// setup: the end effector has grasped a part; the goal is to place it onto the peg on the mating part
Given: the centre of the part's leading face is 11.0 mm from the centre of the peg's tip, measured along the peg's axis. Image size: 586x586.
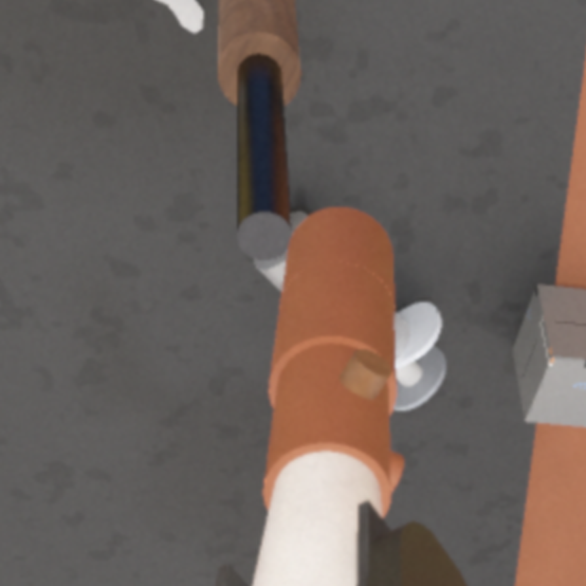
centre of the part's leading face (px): (340, 256)
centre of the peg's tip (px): (264, 236)
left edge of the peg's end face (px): (237, 238)
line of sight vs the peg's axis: 33°
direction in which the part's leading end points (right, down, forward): [0.01, -0.65, 0.76]
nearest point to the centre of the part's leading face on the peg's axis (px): (266, 295)
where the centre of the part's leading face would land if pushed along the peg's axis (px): (334, 199)
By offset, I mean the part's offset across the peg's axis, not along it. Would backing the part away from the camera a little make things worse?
No
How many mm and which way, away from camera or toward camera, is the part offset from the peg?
4.3 mm toward the camera.
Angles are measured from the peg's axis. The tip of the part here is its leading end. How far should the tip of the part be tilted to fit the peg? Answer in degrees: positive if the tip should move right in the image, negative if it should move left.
-5°
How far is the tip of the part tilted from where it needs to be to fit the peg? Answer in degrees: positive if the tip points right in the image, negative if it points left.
+5°
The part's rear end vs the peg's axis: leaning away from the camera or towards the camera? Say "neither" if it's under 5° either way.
towards
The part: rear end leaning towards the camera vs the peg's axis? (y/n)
yes
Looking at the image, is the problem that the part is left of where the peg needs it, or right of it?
It's right of it.
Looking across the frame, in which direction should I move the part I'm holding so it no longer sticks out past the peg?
To the left.
